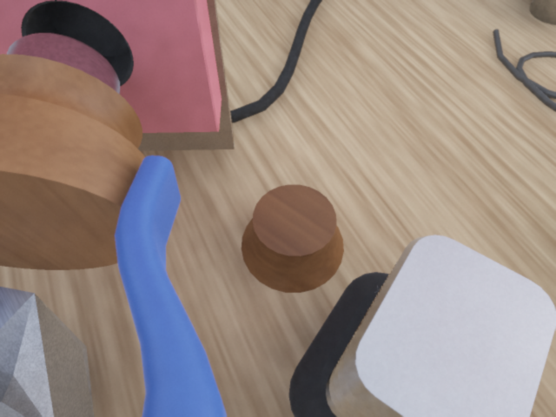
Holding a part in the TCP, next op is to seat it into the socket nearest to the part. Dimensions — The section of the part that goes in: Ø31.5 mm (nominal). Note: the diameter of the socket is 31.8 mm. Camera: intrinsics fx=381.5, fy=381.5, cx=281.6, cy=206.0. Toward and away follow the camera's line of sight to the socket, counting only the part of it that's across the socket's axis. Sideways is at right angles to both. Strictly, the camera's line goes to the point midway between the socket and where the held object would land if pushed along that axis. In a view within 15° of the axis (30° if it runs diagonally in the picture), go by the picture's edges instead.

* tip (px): (67, 73)
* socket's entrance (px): (80, 51)
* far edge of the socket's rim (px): (66, 82)
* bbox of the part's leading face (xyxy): [11, 33, 118, 106]
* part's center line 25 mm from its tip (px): (50, 136)
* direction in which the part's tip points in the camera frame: [-0.07, -0.88, 0.47]
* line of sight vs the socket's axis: 41°
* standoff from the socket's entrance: 11.3 mm
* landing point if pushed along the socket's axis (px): (76, 52)
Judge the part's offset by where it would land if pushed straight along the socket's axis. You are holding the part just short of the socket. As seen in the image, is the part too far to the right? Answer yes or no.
No
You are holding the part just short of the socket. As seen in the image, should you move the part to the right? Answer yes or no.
Yes
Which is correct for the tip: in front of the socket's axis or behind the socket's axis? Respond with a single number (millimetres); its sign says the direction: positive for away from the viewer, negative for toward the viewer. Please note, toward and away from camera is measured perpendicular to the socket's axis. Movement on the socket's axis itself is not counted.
1.1
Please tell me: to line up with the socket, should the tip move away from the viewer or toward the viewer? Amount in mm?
toward, 1.1 mm
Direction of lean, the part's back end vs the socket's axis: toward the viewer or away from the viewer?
away
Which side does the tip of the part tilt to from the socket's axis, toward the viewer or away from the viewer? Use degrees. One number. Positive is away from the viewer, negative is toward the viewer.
-3
